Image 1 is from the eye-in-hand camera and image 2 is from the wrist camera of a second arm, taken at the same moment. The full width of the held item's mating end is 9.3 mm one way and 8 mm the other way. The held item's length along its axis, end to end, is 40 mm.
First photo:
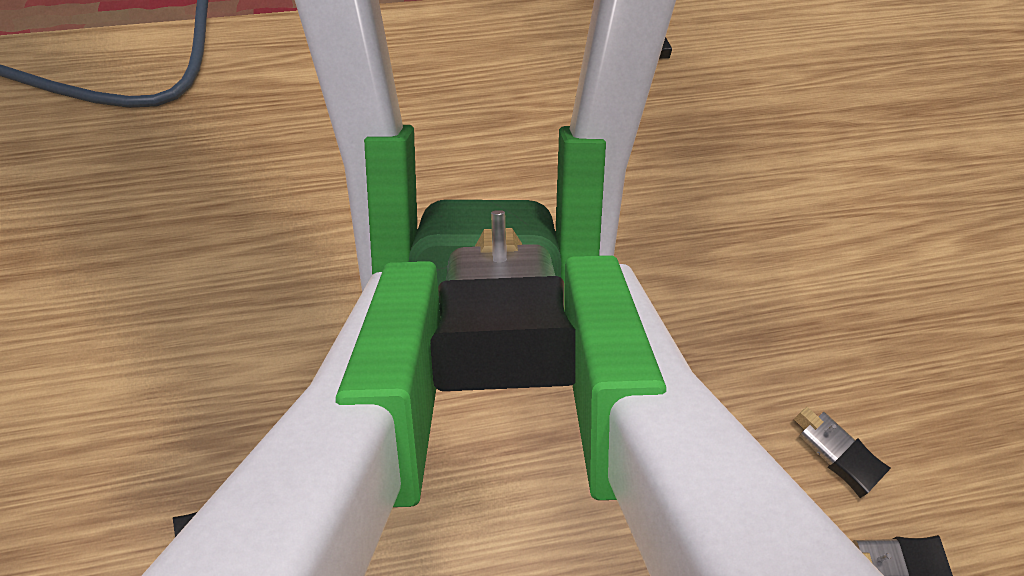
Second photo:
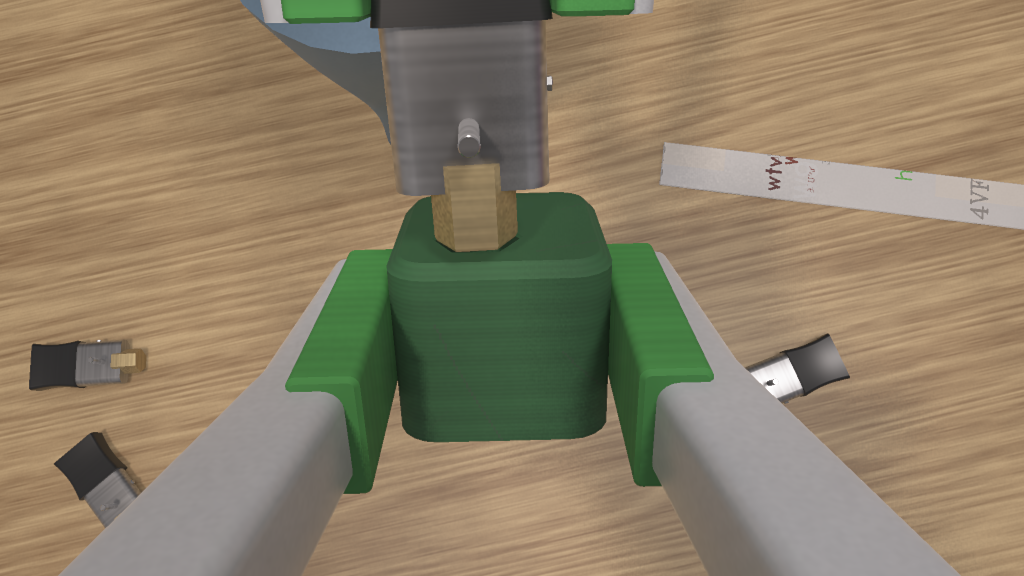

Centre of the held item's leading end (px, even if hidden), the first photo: (498,250)
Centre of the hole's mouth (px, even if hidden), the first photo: (500,288)
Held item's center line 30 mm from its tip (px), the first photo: (503,324)
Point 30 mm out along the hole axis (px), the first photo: (500,371)
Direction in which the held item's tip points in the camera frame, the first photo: [-0.04, -0.37, 0.93]
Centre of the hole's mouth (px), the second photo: (477,237)
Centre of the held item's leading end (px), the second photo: (476,238)
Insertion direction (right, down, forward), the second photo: [0.02, 0.91, 0.41]
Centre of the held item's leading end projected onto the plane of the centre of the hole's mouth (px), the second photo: (477,262)
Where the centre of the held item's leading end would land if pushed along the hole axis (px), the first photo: (498,244)
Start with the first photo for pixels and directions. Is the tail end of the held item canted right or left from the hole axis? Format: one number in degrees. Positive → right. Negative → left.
1
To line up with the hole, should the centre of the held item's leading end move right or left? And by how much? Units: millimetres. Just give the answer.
0 mm
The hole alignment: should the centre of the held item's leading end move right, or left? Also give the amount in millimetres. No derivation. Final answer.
0 mm
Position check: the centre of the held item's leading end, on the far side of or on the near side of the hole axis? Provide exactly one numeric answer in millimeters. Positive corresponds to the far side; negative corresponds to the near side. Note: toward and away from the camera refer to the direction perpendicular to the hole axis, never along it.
-8
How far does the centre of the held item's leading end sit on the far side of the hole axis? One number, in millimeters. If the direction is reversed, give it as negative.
-8
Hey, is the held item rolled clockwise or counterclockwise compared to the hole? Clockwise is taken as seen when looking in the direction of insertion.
Counterclockwise
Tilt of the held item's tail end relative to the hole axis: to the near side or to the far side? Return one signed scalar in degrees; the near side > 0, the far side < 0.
1
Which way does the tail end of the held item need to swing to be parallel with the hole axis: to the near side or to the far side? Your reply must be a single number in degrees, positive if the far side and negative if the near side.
1
